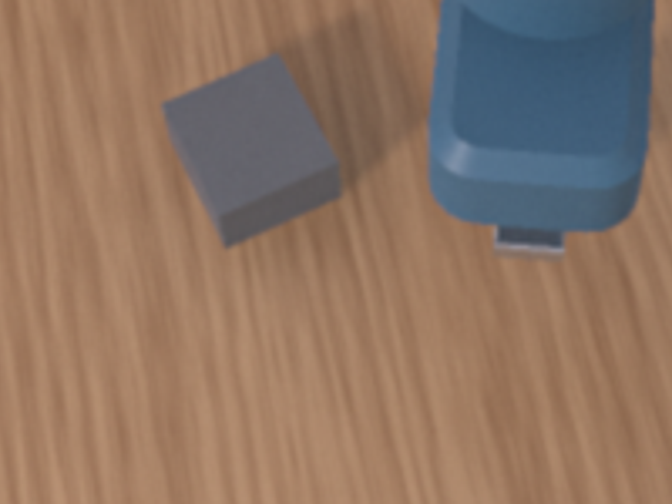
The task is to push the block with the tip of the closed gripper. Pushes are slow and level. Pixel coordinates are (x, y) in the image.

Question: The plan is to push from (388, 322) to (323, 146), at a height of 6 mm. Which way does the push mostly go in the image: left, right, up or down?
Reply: up

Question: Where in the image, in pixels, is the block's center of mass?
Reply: (252, 150)

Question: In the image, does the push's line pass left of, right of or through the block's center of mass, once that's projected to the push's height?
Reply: Right of it

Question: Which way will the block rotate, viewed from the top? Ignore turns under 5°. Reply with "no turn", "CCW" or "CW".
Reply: CCW
